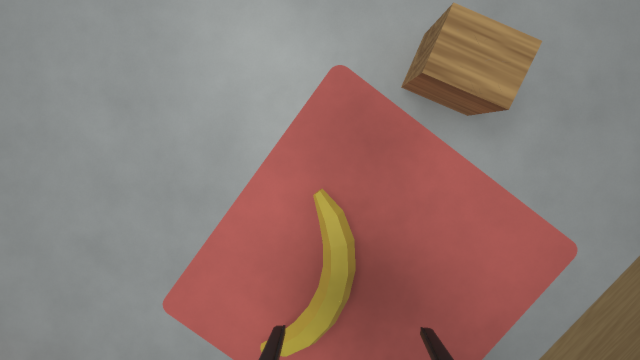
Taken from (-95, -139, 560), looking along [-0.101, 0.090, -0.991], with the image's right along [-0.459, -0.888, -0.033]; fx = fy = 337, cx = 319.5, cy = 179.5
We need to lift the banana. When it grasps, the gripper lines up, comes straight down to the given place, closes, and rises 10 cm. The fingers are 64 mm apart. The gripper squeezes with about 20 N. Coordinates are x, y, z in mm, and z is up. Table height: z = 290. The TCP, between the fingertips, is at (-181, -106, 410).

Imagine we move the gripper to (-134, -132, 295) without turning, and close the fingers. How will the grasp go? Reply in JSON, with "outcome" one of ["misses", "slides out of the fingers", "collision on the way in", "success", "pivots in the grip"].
{"outcome": "misses"}

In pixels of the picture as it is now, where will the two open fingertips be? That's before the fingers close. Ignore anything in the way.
(304, 183) and (385, 183)
